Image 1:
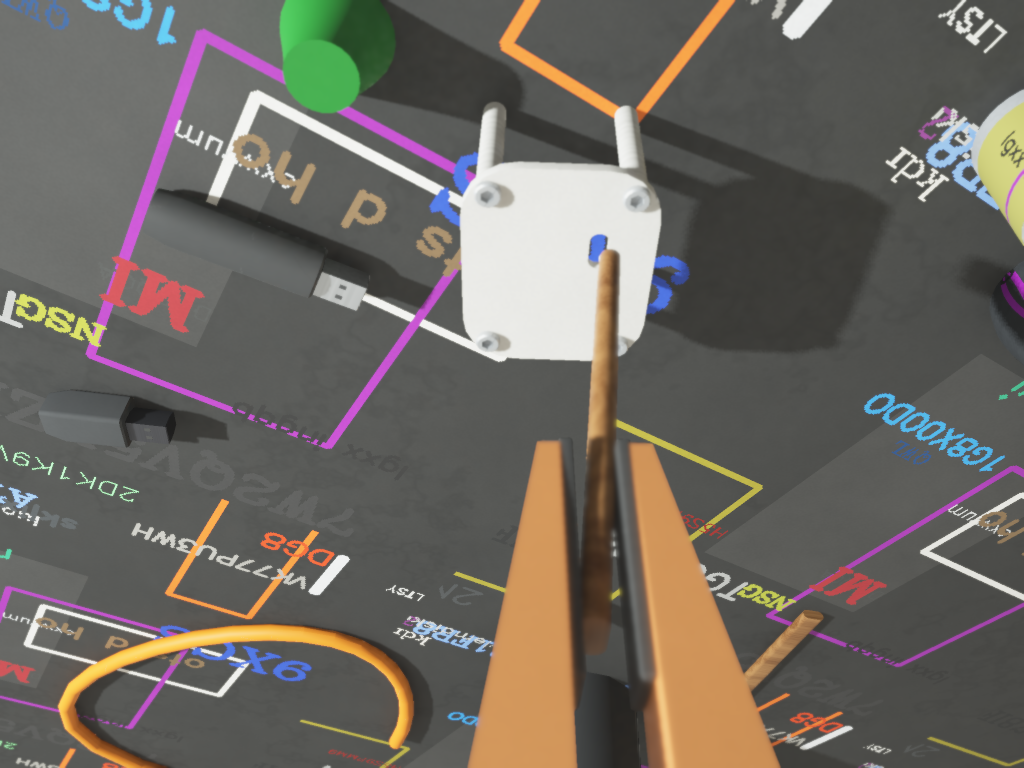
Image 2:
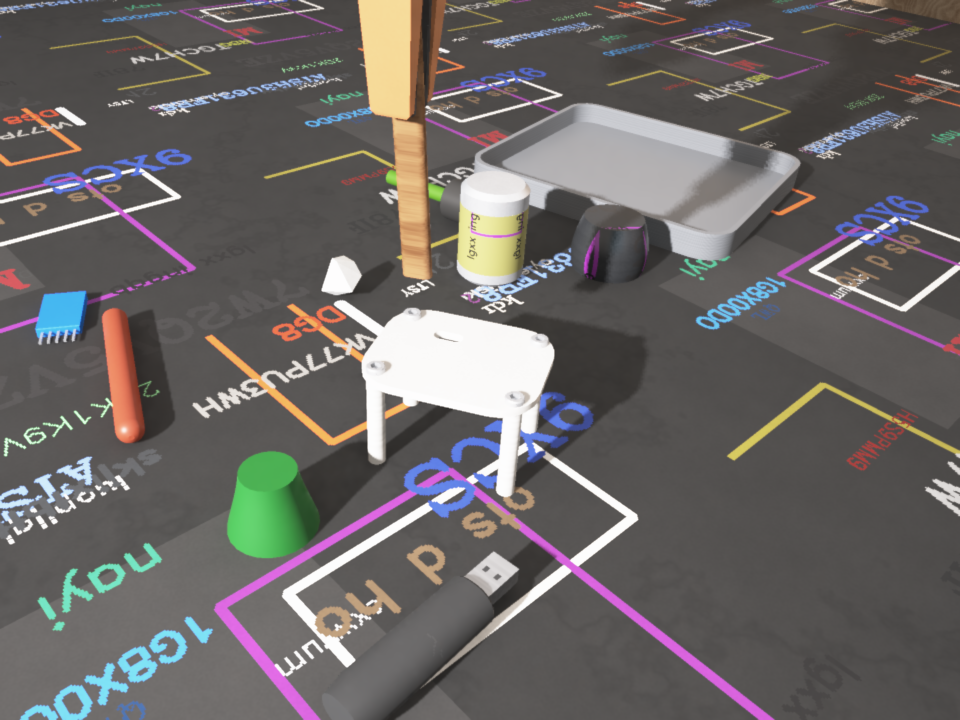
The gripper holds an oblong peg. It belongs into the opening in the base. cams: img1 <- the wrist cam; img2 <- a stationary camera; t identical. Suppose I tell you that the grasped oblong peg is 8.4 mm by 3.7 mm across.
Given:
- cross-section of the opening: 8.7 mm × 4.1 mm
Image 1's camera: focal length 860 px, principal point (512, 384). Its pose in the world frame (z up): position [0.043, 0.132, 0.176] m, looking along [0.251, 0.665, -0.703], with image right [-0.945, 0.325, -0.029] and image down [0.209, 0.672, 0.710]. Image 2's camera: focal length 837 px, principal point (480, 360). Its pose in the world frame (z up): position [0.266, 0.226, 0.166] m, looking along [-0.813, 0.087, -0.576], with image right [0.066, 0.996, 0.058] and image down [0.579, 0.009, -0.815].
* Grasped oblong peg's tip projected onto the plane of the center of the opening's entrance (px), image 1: (604, 211)
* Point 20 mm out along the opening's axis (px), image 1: (602, 315)
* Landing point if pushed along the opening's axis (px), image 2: (416, 329)
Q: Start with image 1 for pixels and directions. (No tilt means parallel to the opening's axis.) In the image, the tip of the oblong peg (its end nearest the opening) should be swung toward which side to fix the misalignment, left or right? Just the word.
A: left
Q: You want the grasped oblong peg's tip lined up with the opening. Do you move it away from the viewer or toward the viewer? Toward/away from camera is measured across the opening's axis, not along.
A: Away
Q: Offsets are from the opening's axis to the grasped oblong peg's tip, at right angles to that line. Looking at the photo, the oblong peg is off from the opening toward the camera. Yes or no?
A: Yes
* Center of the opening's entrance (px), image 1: (598, 251)
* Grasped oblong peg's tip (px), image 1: (608, 268)
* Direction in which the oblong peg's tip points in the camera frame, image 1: [0.11, -0.68, 0.73]
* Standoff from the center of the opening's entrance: 18.2 mm
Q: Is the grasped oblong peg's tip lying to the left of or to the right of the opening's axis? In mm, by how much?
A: 1.8 mm right
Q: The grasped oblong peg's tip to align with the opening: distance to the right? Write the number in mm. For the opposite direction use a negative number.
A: -1.8
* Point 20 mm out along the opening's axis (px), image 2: (450, 275)
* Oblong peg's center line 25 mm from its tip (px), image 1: (605, 358)
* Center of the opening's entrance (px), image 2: (448, 336)
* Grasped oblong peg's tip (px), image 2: (417, 274)
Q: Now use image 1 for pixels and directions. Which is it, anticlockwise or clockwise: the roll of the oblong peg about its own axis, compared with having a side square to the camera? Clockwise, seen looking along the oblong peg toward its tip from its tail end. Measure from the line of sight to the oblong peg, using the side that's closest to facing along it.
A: Clockwise
